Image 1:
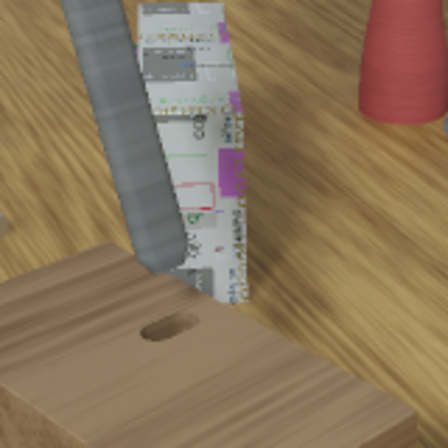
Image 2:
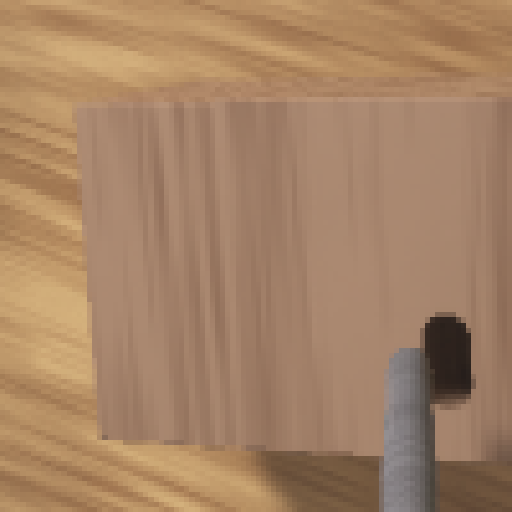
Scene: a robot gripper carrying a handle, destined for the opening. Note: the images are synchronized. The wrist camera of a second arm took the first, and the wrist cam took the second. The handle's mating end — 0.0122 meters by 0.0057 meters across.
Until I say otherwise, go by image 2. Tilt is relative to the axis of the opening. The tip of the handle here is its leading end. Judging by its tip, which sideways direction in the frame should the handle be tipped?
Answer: Right
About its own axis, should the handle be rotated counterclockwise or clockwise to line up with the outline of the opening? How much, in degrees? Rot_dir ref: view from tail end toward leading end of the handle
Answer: Counterclockwise, 2°
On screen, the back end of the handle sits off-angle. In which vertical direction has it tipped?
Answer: Up
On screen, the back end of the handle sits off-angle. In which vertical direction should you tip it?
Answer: Down
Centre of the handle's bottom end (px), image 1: [168, 269]
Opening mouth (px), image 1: [169, 326]
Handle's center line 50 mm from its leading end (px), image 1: [98, 27]
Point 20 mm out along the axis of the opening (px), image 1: [164, 242]
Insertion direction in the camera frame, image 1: [-0.03, 0.86, 0.51]
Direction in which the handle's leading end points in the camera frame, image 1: [0.22, 0.93, 0.30]
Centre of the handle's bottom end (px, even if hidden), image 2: [409, 385]
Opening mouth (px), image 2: [446, 361]
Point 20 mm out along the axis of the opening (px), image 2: [399, 396]
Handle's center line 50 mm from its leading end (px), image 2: [409, 492]
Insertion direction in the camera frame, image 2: [0.33, -0.20, 0.92]
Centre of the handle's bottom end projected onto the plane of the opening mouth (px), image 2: [442, 361]
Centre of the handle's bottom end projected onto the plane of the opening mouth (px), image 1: [171, 327]
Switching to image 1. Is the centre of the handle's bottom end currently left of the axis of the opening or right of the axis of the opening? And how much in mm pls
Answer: Right, 0.4 mm
